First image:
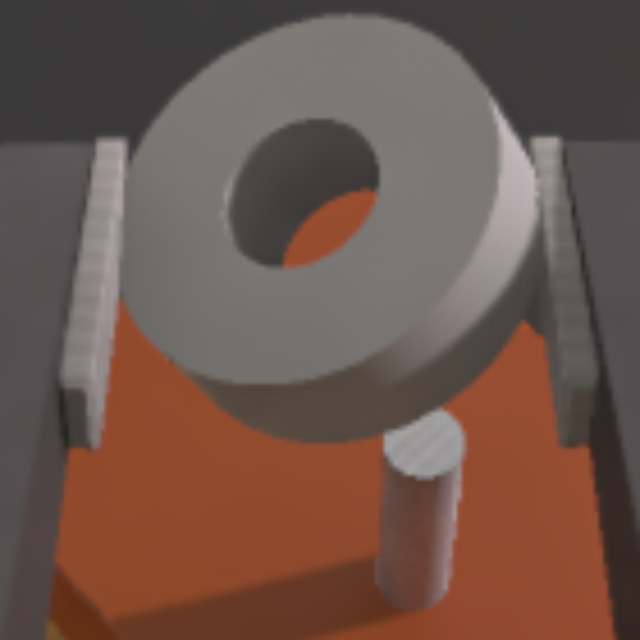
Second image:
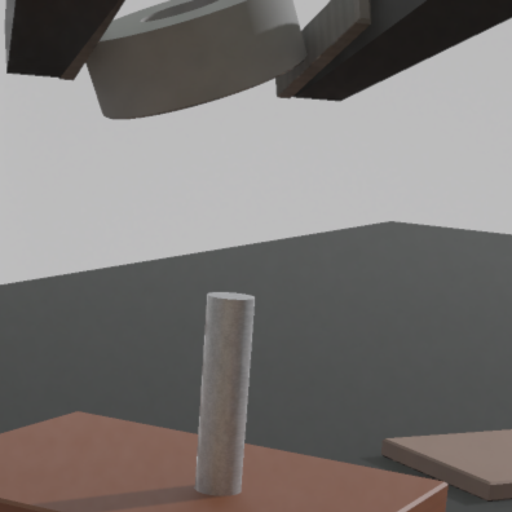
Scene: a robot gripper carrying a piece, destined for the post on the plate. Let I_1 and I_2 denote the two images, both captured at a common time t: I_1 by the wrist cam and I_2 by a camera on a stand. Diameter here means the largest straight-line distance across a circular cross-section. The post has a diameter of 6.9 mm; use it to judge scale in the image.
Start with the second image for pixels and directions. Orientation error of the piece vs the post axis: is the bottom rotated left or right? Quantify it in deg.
20° right

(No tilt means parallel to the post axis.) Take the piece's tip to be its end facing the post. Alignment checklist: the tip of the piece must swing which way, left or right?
left

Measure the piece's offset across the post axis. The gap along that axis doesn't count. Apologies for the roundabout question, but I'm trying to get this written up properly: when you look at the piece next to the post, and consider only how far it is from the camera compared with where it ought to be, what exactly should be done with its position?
Move it farther from the camera

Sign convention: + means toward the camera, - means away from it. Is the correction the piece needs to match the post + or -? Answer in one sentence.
The correction is -.

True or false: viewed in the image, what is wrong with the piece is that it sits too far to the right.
False

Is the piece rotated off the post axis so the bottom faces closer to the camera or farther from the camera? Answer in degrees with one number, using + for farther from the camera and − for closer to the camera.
10

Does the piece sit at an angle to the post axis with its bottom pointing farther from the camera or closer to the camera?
Farther
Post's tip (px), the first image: (423, 441)
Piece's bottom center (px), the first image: (356, 260)
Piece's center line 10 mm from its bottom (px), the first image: (302, 195)
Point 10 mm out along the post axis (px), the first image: (428, 384)
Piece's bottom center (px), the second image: (204, 84)
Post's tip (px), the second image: (231, 295)
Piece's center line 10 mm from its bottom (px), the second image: (183, 11)
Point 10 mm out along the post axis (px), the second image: (235, 226)
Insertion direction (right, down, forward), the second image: [-0.08, 0.96, 0.25]
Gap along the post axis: 29.1 mm
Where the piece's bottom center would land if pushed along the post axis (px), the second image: (192, 295)
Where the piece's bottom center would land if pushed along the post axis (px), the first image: (353, 443)
